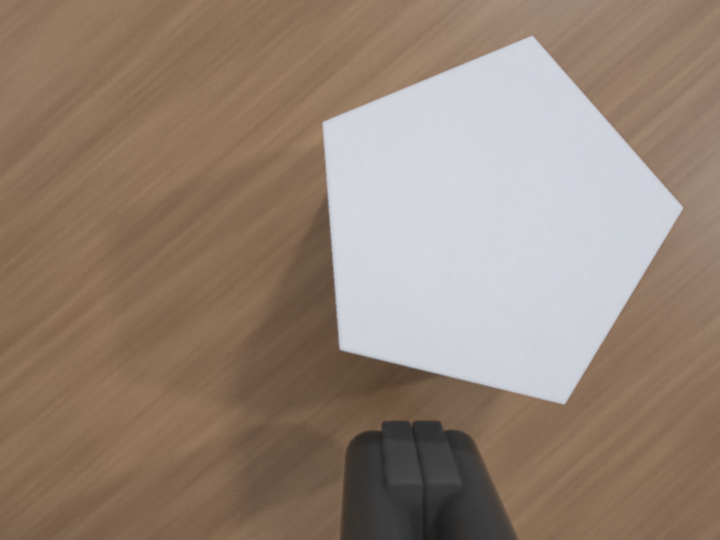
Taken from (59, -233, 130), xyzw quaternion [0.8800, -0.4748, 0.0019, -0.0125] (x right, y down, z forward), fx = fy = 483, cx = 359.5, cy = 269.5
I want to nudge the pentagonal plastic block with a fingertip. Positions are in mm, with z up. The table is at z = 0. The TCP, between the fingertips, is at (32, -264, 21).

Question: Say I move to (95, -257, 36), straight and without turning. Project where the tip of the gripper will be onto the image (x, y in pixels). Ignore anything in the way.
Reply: (566, 195)

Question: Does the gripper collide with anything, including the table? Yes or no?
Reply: Yes

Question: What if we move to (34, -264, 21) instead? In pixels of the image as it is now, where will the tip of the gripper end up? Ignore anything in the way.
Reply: (415, 450)

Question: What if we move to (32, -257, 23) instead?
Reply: (384, 443)

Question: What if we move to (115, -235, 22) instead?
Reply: (506, 76)
